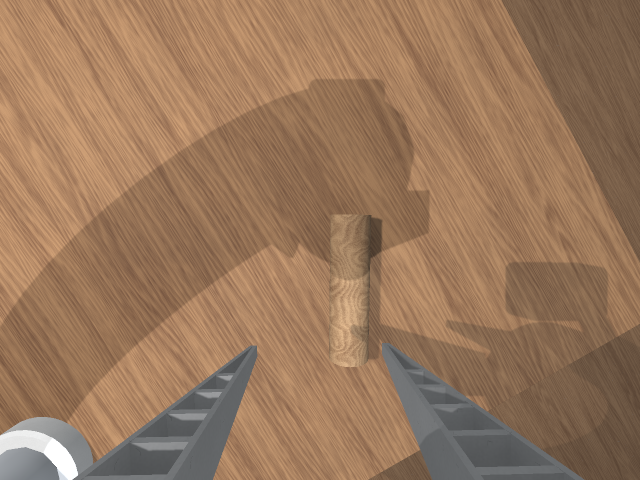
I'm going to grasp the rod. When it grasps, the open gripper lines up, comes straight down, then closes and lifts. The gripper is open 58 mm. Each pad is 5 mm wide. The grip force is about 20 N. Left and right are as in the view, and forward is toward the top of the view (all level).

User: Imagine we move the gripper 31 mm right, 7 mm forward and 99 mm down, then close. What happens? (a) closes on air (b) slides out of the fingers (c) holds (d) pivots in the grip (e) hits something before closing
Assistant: b

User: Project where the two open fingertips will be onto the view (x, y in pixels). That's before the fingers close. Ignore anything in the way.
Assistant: [320, 287] and [392, 286]

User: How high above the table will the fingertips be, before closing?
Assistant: 31 mm

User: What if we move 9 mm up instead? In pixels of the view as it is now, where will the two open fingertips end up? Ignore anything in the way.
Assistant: [252, 361] and [386, 358]

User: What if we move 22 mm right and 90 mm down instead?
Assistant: [309, 298] and [384, 297]

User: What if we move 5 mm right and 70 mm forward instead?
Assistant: [265, 199] and [394, 197]

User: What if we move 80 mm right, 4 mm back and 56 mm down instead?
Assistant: [395, 317] and [483, 315]
